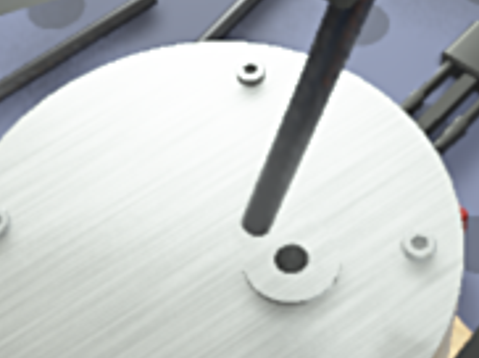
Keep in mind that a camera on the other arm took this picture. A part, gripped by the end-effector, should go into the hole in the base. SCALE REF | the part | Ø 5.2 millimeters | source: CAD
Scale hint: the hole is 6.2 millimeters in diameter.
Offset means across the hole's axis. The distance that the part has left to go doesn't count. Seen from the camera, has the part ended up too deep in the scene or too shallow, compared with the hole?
Too shallow
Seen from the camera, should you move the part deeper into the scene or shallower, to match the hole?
Deeper
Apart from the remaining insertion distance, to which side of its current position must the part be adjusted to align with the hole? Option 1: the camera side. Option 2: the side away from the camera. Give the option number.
2
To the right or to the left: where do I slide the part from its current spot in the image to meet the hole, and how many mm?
To the right, 5.3 mm
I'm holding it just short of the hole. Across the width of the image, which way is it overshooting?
To the left.
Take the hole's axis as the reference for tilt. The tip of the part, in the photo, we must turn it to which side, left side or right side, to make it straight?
right
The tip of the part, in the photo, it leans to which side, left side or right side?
left
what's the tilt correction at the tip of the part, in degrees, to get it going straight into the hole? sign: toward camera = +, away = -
+5°
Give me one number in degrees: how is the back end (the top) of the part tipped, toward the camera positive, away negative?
+5°
